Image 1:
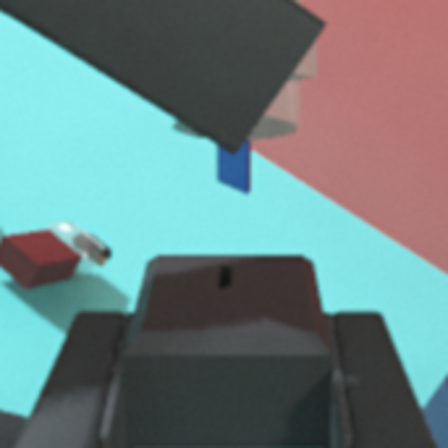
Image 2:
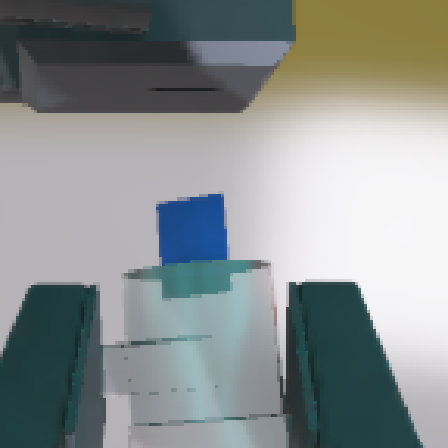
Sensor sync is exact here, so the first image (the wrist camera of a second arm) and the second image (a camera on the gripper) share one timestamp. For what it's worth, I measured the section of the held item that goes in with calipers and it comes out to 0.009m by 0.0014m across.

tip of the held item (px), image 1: (236, 187)
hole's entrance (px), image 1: (225, 276)
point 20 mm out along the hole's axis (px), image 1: (224, 142)
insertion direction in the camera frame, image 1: [0.00, 0.95, 0.32]
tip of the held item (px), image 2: (191, 198)
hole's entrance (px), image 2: (185, 89)
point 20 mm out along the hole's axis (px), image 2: (190, 251)
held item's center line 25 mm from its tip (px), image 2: (207, 407)
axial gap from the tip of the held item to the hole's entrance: 13.3 mm
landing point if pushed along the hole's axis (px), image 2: (187, 92)
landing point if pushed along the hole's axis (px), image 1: (236, 275)
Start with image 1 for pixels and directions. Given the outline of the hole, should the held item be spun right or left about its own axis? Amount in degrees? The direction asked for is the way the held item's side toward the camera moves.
left, 30.6 degrees
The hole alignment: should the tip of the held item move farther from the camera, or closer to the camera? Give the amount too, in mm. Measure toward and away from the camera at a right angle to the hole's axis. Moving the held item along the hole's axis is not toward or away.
closer, 0.4 mm
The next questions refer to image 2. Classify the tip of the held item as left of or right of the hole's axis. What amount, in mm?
right, 0.3 mm
